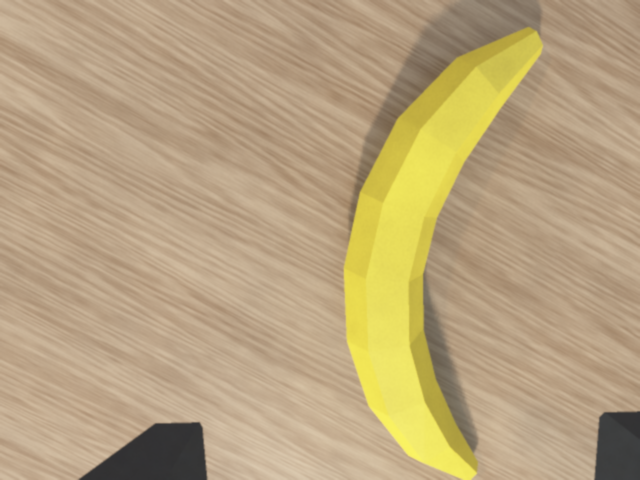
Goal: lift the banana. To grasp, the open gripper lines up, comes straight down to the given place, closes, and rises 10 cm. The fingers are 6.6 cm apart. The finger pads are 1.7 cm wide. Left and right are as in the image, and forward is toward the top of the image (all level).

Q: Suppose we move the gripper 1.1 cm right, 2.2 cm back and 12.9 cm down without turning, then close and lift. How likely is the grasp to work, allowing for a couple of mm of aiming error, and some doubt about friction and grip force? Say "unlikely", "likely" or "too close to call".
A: too close to call

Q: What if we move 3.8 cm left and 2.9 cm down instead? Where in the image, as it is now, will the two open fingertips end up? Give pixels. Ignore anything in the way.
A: [71, 380] and [360, 372]

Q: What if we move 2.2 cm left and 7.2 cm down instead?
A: [191, 315] and [405, 309]

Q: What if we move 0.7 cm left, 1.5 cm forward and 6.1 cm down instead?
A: [229, 281] and [464, 273]

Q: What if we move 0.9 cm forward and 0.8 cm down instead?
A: [213, 389] and [579, 380]

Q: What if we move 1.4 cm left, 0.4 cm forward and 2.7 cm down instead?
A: [172, 368] and [472, 360]

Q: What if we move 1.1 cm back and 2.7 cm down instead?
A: [236, 430] and [528, 423]

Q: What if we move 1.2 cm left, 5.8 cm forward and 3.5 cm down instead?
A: [175, 118] and [483, 106]
